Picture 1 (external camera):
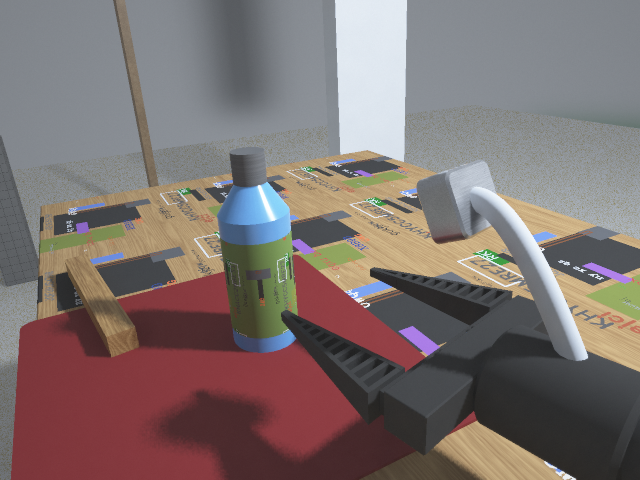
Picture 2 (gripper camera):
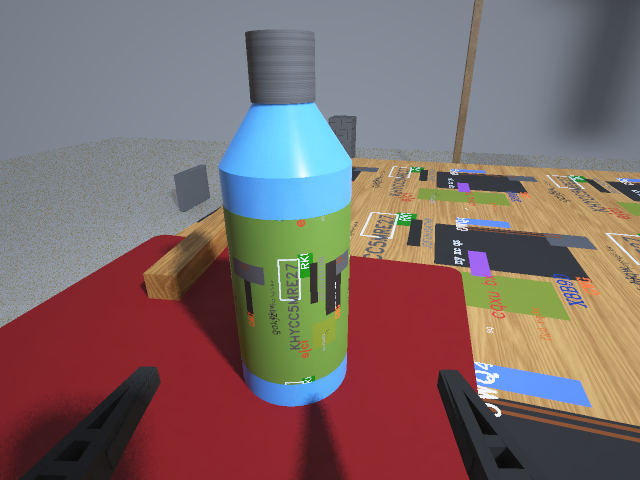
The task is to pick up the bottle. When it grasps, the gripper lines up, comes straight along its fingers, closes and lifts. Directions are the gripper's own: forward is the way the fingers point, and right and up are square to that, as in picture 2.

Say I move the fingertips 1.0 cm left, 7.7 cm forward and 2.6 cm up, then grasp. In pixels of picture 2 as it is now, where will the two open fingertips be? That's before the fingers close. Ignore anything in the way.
(195, 213) and (380, 213)

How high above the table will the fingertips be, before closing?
9.8 cm

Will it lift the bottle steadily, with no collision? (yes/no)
yes

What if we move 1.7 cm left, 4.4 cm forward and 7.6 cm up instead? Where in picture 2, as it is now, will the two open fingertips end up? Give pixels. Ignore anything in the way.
(123, 109) and (380, 108)

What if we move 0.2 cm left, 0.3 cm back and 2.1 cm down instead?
(160, 428) and (425, 432)

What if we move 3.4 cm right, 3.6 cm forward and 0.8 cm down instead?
(281, 325) and (497, 327)

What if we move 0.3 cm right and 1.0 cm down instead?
(173, 398) and (442, 401)

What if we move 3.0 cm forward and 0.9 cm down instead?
(194, 337) and (415, 339)

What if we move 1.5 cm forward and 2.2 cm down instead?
(186, 389) and (420, 392)
